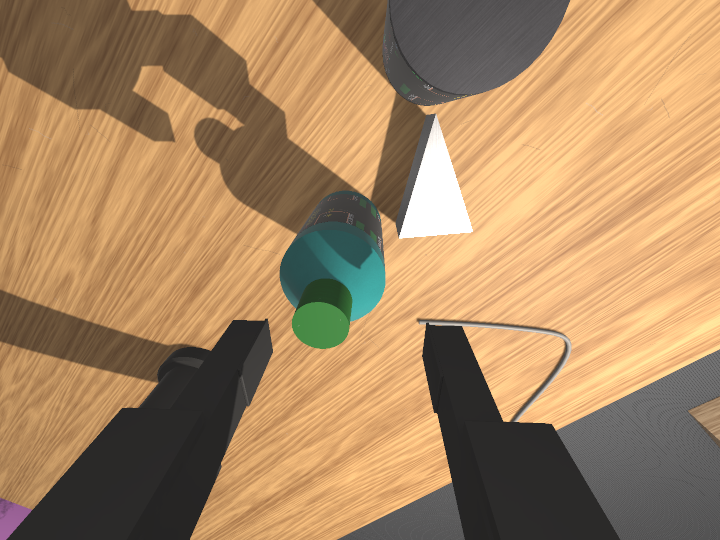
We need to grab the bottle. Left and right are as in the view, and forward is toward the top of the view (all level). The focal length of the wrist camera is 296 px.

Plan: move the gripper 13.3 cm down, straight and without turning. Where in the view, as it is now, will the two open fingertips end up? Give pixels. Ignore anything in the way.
[318, 235] and [400, 236]

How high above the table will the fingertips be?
3.3 cm

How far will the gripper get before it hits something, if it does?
About 4.3 cm
